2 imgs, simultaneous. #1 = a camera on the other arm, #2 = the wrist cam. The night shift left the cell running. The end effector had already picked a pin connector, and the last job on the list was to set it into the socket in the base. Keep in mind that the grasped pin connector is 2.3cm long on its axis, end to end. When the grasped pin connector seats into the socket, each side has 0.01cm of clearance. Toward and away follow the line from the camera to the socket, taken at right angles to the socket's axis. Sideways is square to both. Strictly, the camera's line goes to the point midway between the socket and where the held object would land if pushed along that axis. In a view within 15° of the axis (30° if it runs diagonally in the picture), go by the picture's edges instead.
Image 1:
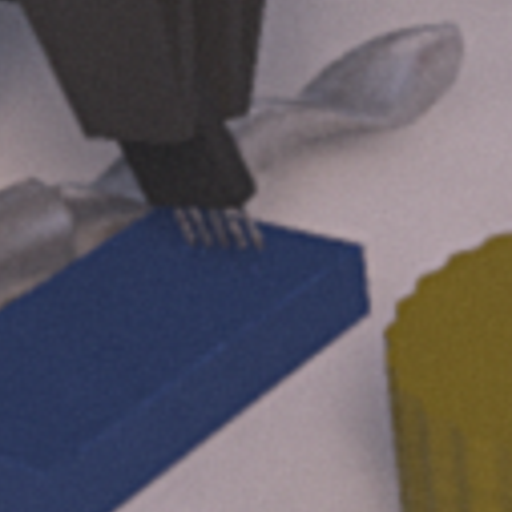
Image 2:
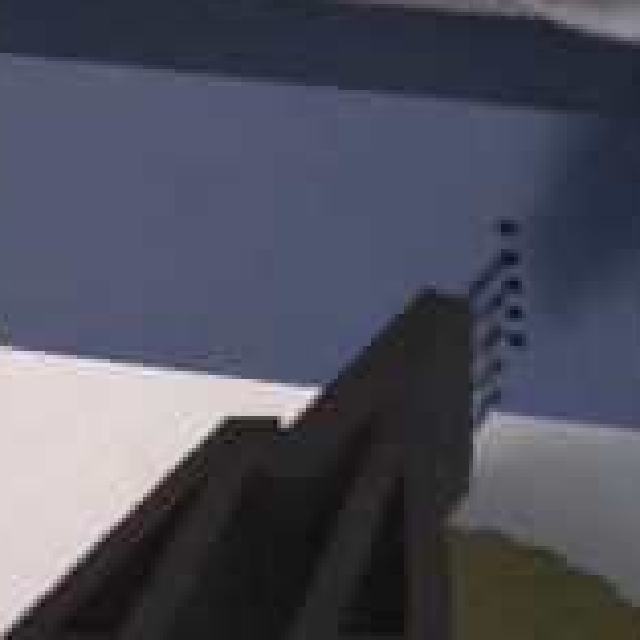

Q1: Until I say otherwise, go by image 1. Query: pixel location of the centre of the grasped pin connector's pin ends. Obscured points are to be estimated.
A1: [225, 245]

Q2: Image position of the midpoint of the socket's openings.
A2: [218, 260]

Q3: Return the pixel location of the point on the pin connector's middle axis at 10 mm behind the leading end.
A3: [189, 170]

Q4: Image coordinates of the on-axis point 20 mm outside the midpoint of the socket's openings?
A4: [193, 94]

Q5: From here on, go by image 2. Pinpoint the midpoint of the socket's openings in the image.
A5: [512, 286]

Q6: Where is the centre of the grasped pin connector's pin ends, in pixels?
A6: [499, 330]

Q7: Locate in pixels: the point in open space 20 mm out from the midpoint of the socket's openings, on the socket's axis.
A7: [403, 548]

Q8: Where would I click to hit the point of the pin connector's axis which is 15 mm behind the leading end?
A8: [369, 478]

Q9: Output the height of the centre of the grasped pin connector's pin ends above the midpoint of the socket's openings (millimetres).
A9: 2.3 mm

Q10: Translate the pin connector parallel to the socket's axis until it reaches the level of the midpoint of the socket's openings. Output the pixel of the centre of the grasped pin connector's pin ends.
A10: [510, 303]

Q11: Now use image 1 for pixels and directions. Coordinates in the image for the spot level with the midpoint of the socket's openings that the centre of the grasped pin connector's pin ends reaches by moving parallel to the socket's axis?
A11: [228, 264]

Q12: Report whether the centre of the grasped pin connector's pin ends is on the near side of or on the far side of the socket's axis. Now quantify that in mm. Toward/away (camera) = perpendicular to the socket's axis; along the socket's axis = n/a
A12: Near side, 1.3 mm

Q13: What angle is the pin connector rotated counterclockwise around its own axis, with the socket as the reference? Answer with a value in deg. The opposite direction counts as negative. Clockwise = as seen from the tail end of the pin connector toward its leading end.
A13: 0

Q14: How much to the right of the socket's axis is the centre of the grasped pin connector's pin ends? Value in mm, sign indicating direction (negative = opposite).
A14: 1.0

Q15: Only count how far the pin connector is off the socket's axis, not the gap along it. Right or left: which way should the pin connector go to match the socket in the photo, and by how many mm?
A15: Left, 1.0 mm

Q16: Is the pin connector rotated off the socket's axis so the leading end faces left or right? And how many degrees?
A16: Right, 16°

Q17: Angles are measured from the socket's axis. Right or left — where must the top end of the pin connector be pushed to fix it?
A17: It must be pushed to the right.
